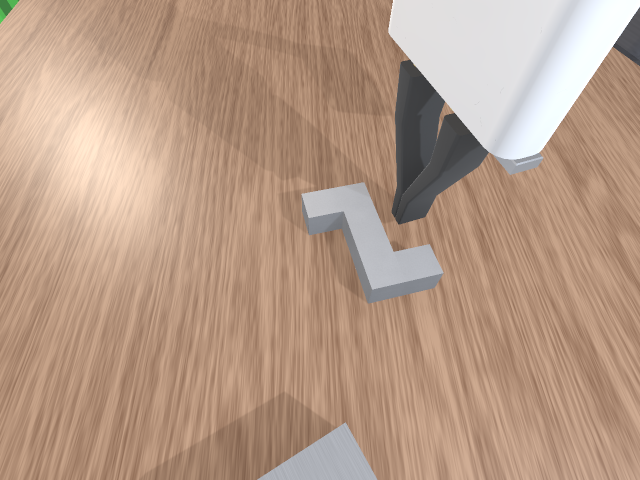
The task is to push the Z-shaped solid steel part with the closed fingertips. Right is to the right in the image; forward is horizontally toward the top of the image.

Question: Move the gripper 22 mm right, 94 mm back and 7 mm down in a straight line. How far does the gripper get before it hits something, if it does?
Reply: About 24 mm
